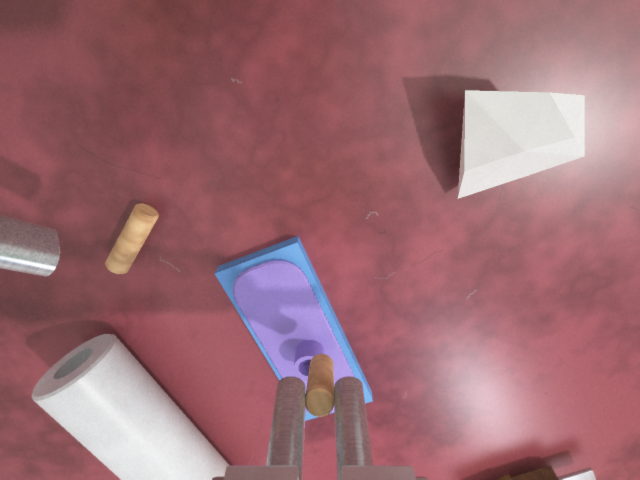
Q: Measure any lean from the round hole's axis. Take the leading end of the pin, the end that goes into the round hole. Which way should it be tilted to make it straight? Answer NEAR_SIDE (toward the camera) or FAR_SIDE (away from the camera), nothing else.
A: NEAR_SIDE
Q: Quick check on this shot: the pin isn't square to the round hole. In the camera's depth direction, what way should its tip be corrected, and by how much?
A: Toward the camera, 21°
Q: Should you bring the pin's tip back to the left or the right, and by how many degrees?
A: The left, 2°
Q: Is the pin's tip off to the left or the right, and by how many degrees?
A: The right, 2°
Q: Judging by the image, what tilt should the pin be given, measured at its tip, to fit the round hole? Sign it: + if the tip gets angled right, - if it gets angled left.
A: -2°
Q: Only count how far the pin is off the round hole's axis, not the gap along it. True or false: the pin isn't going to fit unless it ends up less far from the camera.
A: False
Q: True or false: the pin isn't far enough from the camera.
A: True
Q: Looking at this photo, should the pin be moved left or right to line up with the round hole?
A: It should be moved left.
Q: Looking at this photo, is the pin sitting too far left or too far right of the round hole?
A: It's sitting too far right.
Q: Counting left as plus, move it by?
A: 5 mm
